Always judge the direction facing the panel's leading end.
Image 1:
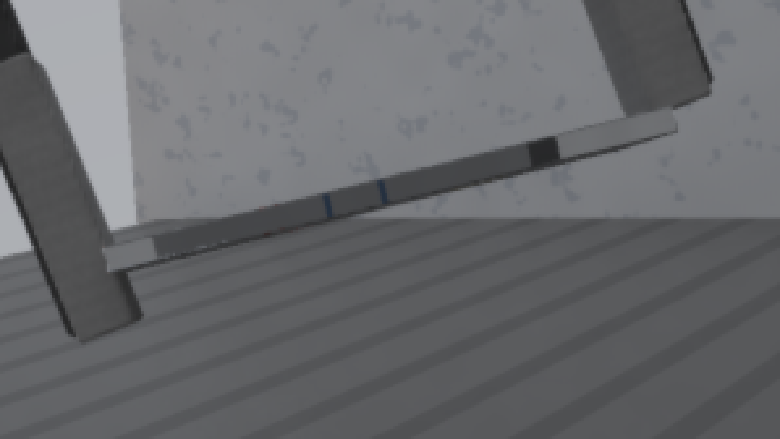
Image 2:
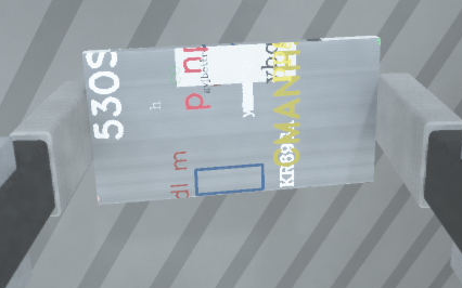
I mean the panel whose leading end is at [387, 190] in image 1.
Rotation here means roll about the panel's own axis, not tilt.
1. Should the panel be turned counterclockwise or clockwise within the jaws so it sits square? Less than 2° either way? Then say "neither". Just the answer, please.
Counterclockwise
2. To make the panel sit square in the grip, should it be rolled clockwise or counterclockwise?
Counterclockwise
